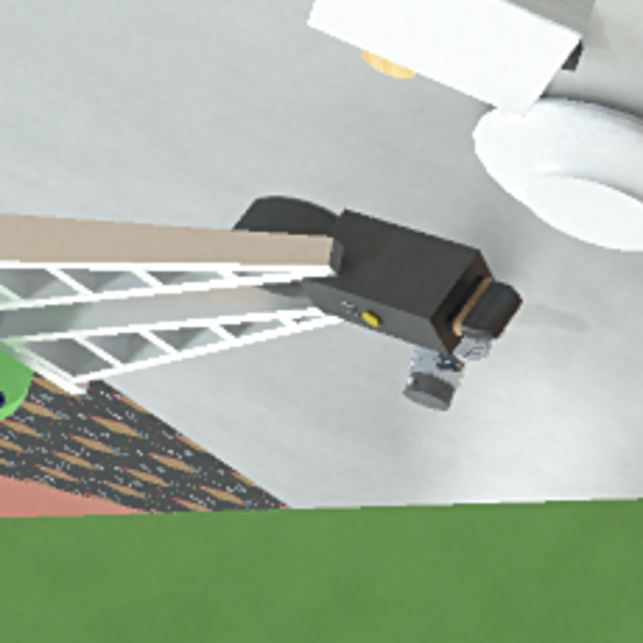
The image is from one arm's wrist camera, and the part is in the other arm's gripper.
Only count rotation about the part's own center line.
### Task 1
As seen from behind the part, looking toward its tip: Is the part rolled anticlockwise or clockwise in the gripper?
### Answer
Anticlockwise
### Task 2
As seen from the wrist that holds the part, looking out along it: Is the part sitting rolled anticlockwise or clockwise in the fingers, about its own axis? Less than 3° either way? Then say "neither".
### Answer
Anticlockwise
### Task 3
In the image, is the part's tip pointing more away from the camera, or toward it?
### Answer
Toward
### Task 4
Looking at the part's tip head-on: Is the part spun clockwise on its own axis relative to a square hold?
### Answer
Yes
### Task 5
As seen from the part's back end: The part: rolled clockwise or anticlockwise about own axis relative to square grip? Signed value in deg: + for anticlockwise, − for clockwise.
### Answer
14
